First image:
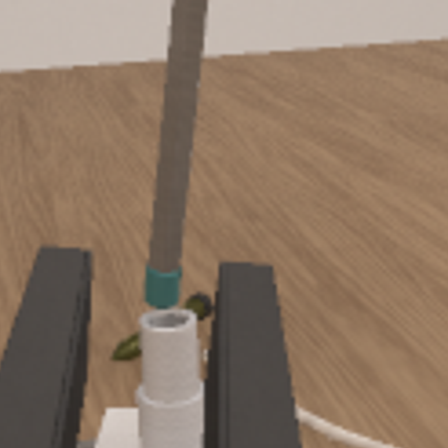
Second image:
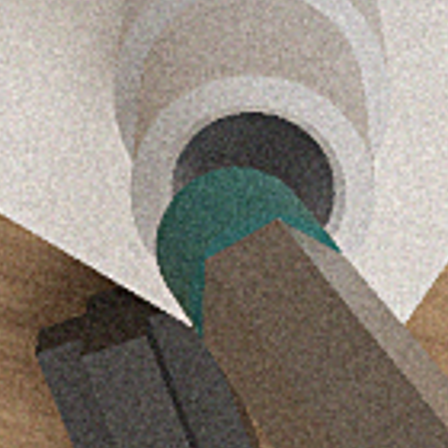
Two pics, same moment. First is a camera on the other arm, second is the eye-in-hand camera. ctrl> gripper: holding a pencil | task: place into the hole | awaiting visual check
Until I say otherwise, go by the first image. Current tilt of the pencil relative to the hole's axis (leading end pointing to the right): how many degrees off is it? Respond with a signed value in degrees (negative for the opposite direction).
-7
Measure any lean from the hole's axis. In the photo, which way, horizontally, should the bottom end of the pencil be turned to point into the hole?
Right
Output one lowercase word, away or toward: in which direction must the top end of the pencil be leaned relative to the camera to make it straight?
away
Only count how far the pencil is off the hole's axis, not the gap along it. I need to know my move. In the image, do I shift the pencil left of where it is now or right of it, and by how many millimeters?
Right of it, 2 mm
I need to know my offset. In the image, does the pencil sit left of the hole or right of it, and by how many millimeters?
Left of it, 2 mm
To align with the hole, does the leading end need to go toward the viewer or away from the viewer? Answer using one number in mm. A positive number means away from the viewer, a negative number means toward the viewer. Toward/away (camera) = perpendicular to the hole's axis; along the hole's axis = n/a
-1
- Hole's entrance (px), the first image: (168, 319)
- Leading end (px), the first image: (160, 301)
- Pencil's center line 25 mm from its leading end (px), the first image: (167, 228)
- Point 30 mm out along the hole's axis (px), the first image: (163, 224)
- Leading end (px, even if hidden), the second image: (229, 239)
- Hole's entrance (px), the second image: (253, 194)
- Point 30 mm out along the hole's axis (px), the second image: (254, 350)
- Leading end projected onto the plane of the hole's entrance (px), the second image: (230, 213)
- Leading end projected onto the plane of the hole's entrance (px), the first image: (161, 318)
